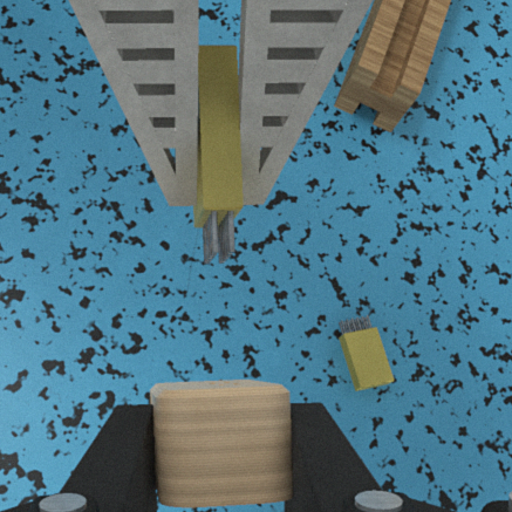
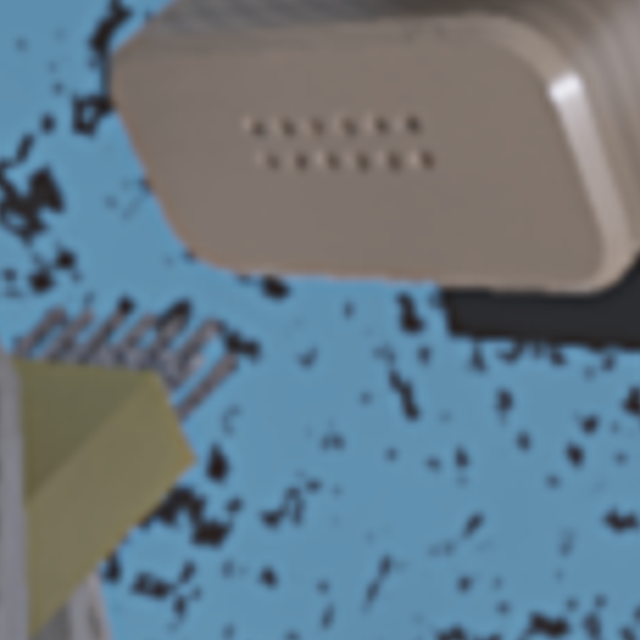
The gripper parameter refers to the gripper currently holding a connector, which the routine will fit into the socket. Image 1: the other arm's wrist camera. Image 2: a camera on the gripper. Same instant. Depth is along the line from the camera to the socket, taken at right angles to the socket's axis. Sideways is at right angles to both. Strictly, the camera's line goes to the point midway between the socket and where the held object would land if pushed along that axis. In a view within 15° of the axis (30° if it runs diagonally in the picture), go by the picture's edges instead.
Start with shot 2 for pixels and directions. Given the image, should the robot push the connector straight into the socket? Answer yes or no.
Yes. It's lined up and straight, so guide it straight in.
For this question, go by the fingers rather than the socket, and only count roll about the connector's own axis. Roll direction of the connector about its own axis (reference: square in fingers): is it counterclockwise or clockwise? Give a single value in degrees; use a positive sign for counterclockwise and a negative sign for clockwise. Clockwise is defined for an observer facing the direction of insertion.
3
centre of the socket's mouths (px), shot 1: (223, 383)
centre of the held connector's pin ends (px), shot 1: (218, 258)
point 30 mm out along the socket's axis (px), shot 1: (216, 198)
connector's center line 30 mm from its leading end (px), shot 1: (211, 74)
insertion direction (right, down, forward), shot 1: [0.04, 1.00, -0.02]
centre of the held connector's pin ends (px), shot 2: (143, 334)
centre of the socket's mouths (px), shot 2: (336, 143)
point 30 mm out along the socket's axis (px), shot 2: (41, 437)
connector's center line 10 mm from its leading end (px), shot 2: (37, 441)
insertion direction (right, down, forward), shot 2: [0.63, -0.60, 0.50]
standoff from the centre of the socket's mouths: 20.3 mm
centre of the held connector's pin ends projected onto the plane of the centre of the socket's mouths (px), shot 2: (335, 143)
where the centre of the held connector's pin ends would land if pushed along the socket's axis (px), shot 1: (223, 383)
